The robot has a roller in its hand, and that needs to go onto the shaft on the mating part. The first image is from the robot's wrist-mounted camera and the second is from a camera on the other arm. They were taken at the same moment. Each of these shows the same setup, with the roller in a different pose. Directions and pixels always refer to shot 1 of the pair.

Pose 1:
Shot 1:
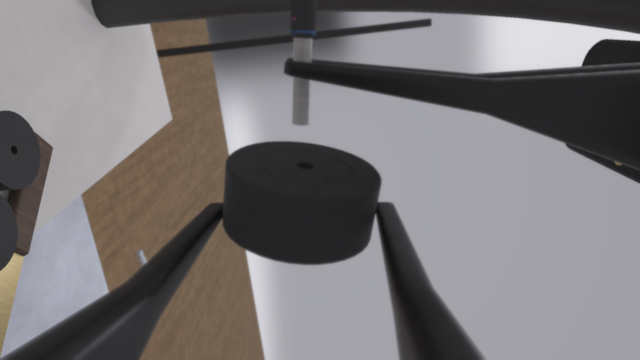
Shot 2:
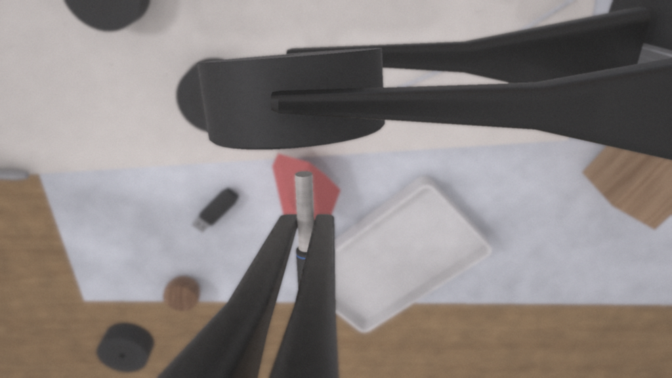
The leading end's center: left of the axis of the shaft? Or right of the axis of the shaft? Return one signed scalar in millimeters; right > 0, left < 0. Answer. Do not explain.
+1.7
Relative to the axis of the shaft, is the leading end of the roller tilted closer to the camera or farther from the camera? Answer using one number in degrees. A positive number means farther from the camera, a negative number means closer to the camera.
-3

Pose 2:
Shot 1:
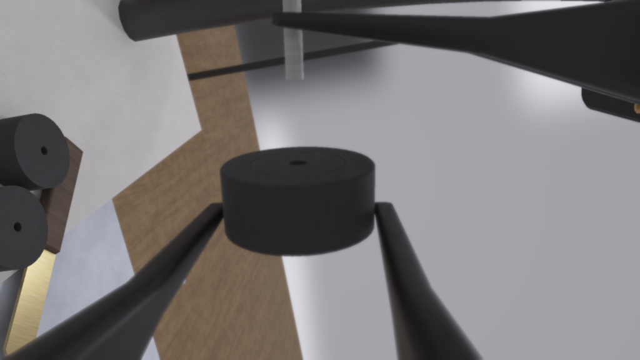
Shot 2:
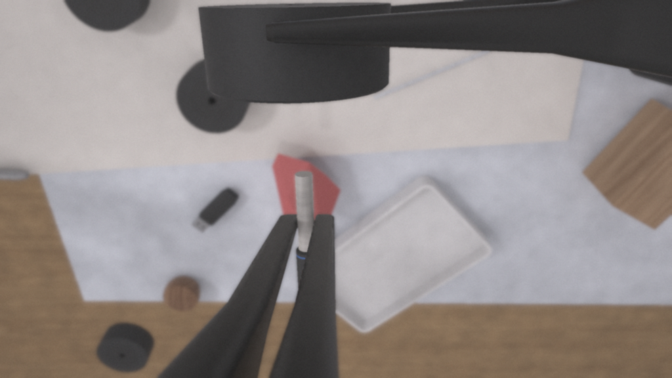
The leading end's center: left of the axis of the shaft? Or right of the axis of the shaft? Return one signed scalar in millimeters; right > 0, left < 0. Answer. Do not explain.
0.0
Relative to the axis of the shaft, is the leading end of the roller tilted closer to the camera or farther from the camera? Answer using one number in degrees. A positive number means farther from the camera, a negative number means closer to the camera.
0

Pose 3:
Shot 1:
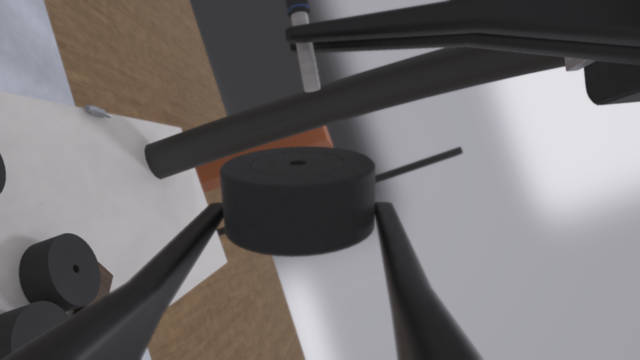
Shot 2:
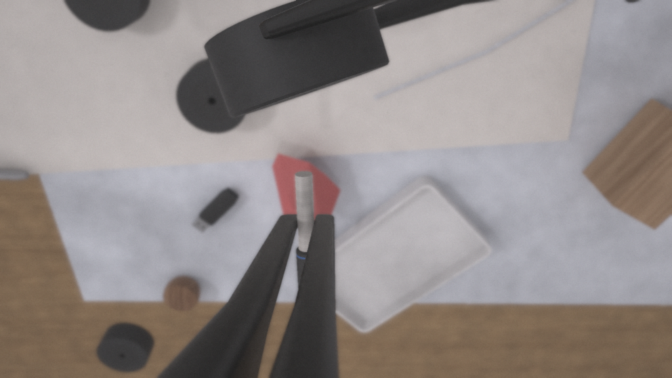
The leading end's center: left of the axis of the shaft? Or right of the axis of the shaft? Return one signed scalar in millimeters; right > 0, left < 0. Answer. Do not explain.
-8.8
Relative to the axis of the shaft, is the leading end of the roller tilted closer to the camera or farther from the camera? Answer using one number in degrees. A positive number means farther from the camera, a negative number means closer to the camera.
-19

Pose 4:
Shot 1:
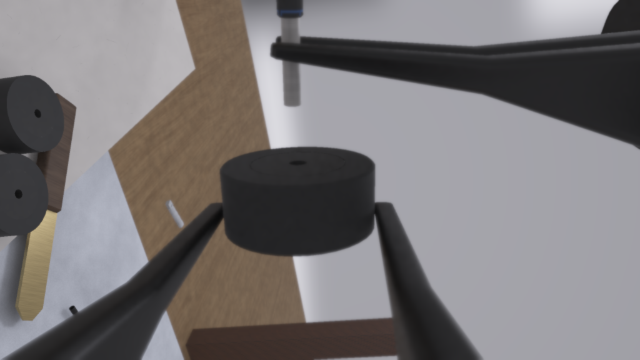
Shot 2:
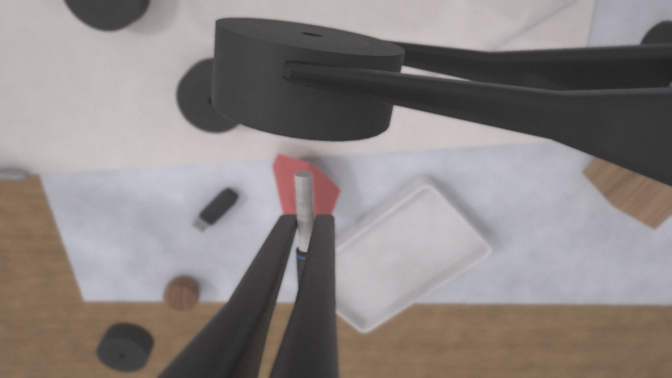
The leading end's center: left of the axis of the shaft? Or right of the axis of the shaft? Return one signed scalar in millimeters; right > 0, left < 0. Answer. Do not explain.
+1.3
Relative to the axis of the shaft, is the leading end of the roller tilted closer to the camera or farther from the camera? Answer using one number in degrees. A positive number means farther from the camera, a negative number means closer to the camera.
+10

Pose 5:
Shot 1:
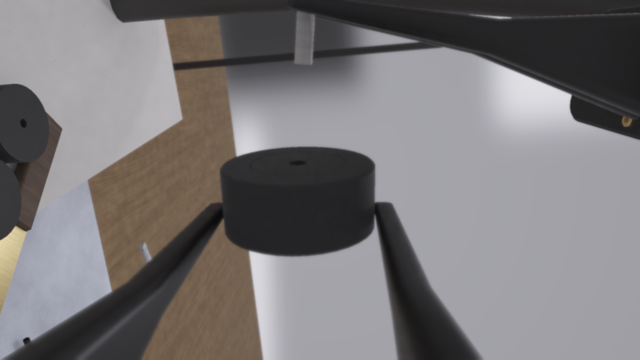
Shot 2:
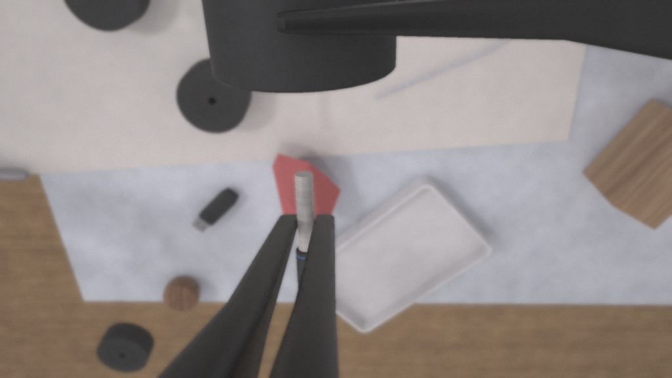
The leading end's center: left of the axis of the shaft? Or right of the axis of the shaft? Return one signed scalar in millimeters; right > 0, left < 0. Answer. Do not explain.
0.0
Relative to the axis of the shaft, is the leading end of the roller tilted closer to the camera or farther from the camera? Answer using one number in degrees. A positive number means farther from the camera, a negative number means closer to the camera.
0
